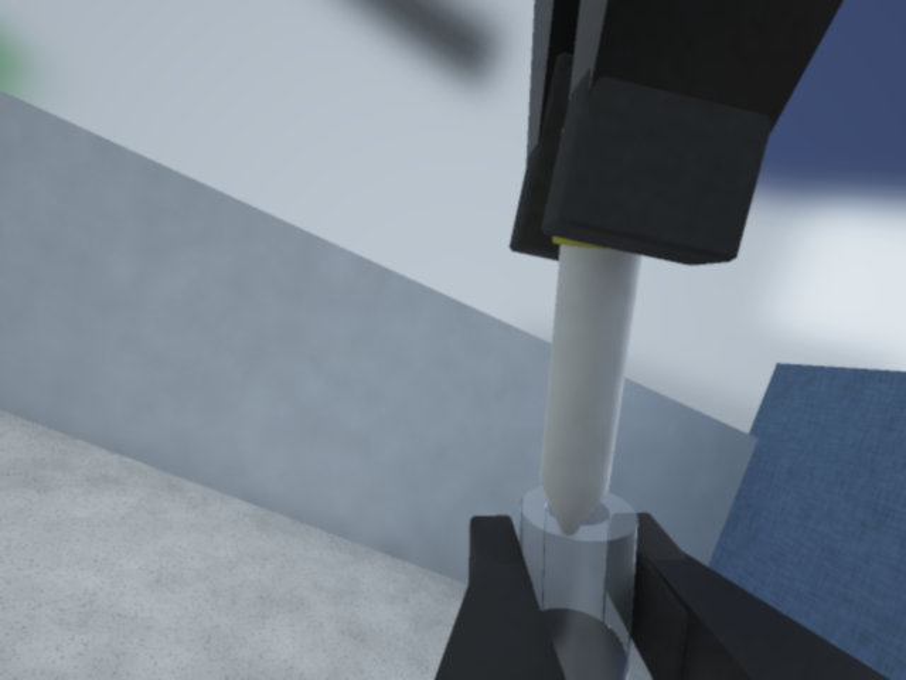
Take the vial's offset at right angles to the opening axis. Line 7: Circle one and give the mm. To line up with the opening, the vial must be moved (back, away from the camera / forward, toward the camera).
Back, away from the camera, 8.1 mm
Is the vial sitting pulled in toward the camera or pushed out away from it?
Pulled in toward the camera, 8.1 mm.
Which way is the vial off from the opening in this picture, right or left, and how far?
Left, 1.3 mm
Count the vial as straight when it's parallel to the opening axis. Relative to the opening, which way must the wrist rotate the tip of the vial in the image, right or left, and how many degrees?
Right, 4 degrees
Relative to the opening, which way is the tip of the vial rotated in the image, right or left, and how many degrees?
Left, 4 degrees
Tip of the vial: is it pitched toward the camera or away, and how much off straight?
Away, 10°
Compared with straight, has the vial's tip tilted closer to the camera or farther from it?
Farther from the camera.
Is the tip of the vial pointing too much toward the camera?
No
